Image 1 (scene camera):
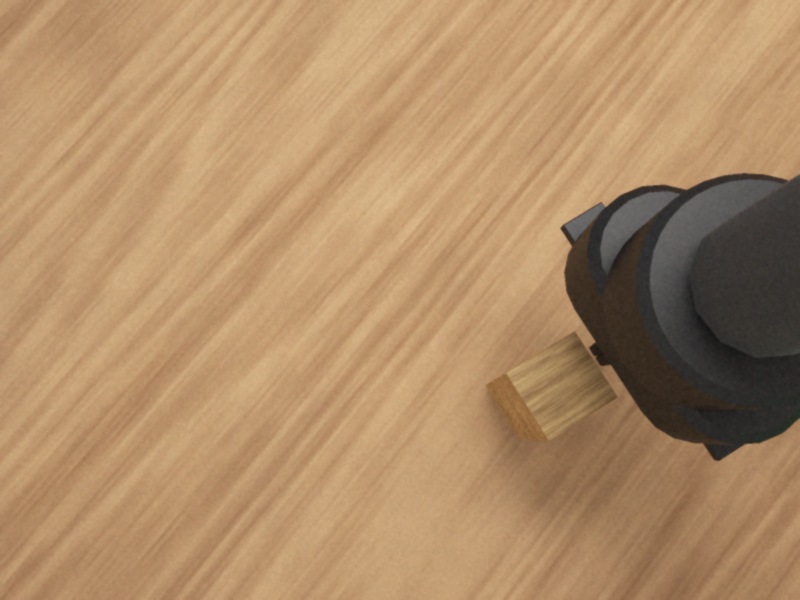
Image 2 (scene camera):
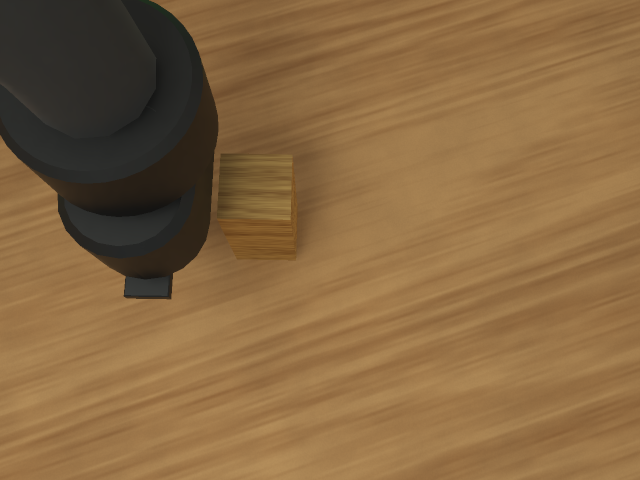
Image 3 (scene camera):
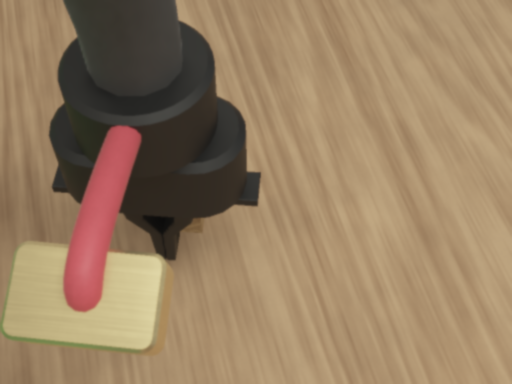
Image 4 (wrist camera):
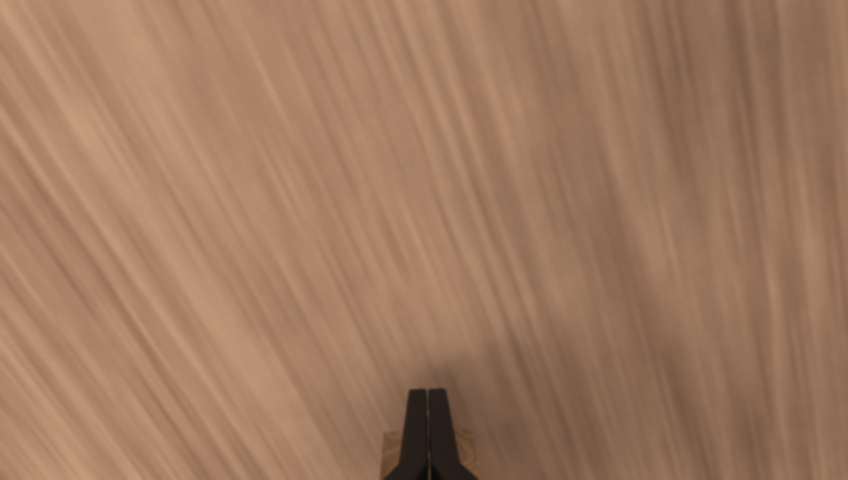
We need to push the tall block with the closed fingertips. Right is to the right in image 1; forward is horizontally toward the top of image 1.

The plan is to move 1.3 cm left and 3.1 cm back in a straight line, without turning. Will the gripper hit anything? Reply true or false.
true
